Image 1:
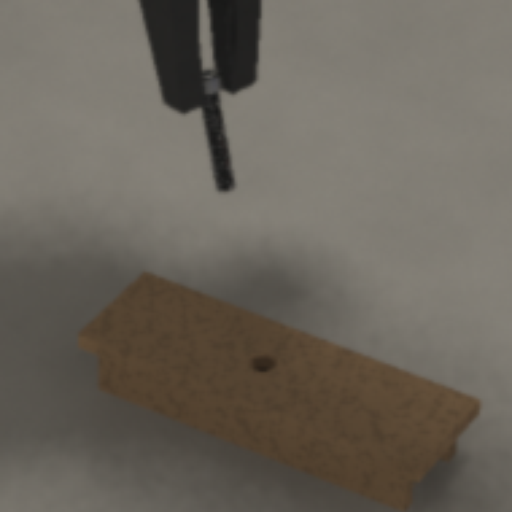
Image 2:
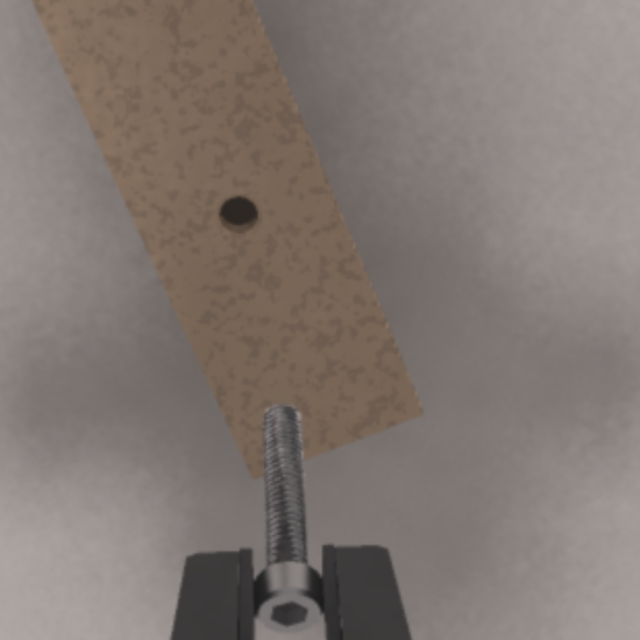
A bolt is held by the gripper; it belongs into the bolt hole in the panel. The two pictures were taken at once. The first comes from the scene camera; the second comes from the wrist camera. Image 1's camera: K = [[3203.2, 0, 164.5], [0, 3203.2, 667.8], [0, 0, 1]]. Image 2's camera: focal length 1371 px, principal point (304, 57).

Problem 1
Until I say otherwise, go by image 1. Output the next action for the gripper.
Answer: Tilt the bolt's tail end 11° right and 14° to the near side, pivoting on its tip. Move the bolt 7.6 mm right and 2.8 mm to the near side. Then push it straight in.
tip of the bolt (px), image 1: (226, 188)
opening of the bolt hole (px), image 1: (262, 361)
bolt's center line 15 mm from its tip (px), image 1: (212, 114)
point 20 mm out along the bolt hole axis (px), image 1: (264, 279)
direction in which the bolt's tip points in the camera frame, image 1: [0.18, 0.86, 0.48]
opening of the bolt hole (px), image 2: (238, 216)
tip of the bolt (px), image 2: (281, 416)
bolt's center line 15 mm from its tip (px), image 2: (286, 538)
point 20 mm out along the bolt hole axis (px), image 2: (238, 279)
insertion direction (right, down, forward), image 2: [-0.05, -0.25, 0.97]
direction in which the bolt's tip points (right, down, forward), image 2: [-0.04, -0.53, 0.85]
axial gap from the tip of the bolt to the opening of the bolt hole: 39.1 mm
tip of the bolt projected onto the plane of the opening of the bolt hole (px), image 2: (273, 265)
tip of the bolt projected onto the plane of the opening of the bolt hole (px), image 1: (223, 352)

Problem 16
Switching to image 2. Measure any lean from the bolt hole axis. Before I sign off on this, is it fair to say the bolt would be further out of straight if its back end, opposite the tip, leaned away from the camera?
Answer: Yes
